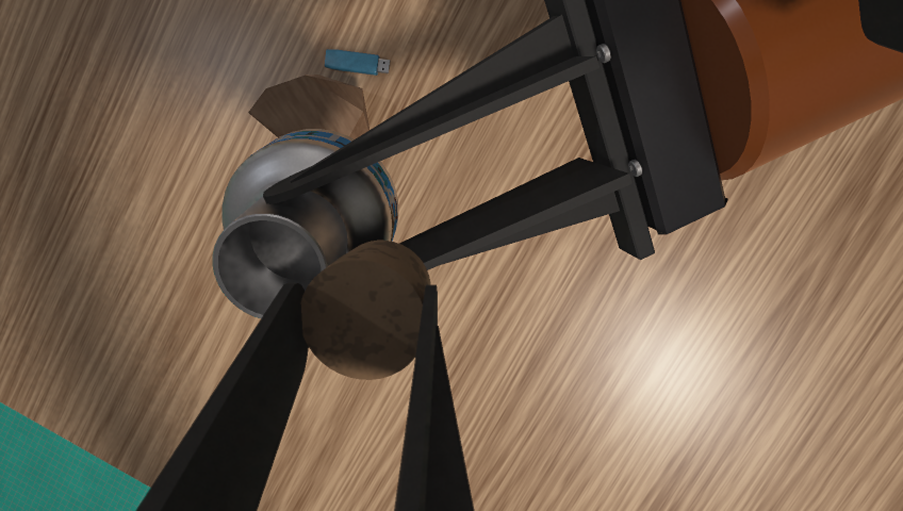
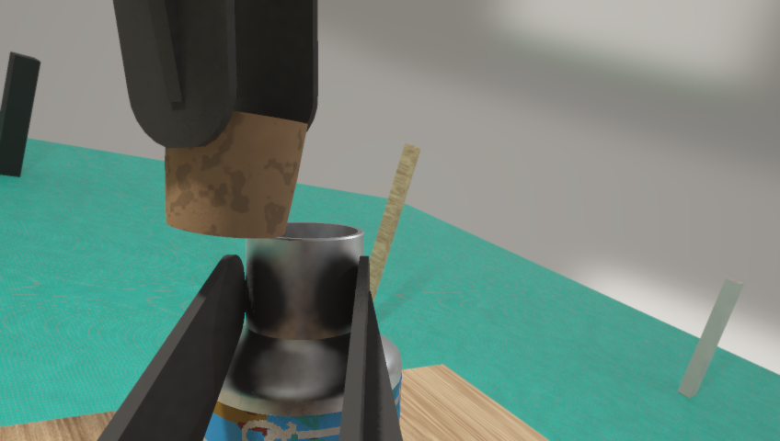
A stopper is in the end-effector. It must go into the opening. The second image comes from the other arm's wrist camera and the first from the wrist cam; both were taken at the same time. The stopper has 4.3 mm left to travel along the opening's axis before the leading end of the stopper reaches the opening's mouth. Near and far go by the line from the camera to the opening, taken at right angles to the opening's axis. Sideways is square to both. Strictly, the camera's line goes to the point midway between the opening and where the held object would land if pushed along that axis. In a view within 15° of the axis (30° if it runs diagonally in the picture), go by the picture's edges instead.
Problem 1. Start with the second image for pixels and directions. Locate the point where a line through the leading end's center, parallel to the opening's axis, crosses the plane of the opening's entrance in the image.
(227, 246)

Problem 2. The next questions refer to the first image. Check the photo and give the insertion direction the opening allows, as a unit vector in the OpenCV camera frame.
[0.06, -0.37, 0.93]

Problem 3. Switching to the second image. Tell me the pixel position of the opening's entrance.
(306, 229)

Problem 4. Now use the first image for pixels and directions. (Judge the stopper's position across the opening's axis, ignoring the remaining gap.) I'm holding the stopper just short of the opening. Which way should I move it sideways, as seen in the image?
Left.

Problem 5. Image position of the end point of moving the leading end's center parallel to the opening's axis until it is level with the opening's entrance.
(386, 279)

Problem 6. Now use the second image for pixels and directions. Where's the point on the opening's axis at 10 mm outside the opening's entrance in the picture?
(306, 191)

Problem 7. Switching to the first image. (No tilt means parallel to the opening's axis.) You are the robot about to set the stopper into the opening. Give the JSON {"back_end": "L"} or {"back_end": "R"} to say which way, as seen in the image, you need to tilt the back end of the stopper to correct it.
{"back_end": "R"}

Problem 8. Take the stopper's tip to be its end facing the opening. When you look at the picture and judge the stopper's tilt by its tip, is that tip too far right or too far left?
The tip is too far right.

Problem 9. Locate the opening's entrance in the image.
(269, 270)

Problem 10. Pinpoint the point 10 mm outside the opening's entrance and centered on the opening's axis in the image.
(256, 286)

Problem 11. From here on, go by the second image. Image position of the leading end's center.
(227, 226)

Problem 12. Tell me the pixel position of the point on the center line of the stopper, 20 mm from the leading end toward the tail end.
(237, 131)

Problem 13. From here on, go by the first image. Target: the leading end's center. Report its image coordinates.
(383, 285)

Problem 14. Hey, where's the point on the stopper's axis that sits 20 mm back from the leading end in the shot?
(365, 315)

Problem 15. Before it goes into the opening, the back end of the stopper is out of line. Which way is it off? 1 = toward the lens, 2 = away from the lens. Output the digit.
1
